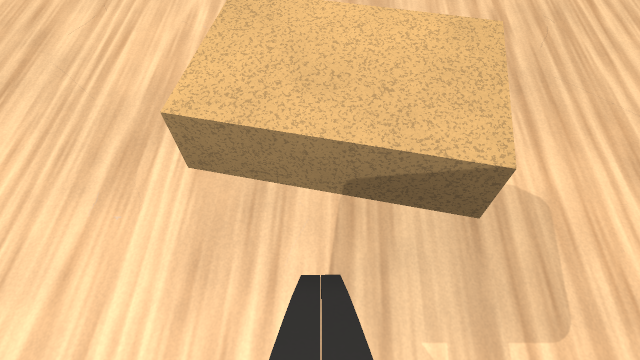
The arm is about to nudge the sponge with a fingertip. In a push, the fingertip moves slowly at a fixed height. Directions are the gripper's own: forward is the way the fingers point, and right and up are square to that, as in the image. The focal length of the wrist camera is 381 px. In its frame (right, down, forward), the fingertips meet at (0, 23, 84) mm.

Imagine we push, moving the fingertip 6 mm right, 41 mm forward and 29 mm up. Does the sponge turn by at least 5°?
No

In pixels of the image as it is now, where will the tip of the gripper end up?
(341, 115)
